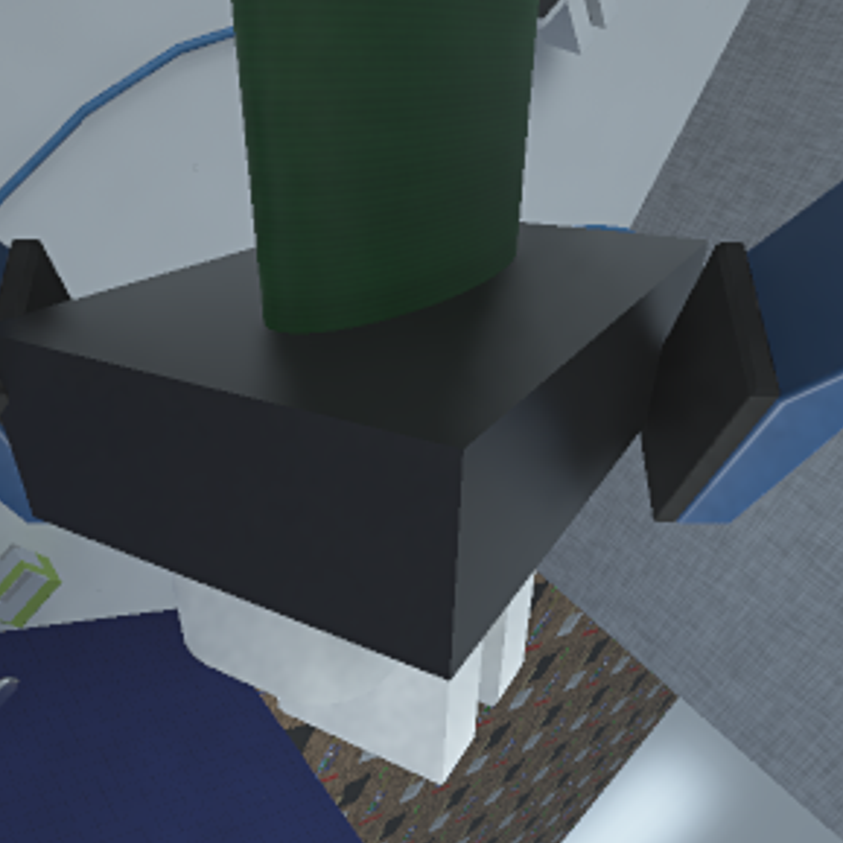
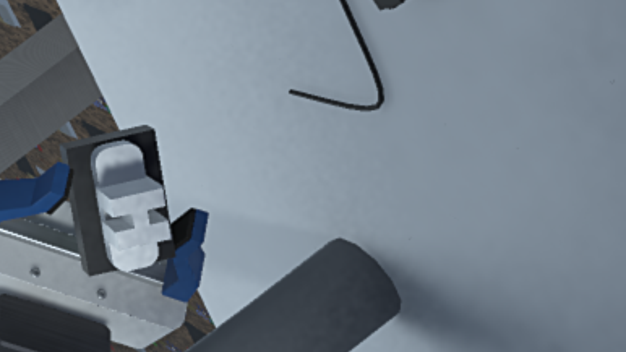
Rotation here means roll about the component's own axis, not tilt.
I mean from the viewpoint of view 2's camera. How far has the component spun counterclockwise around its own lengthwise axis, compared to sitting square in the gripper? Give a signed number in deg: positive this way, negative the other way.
31
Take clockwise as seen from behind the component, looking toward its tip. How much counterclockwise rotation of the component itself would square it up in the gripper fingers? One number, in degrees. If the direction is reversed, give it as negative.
31
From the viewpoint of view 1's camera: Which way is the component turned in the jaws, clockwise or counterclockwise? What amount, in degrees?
31° clockwise
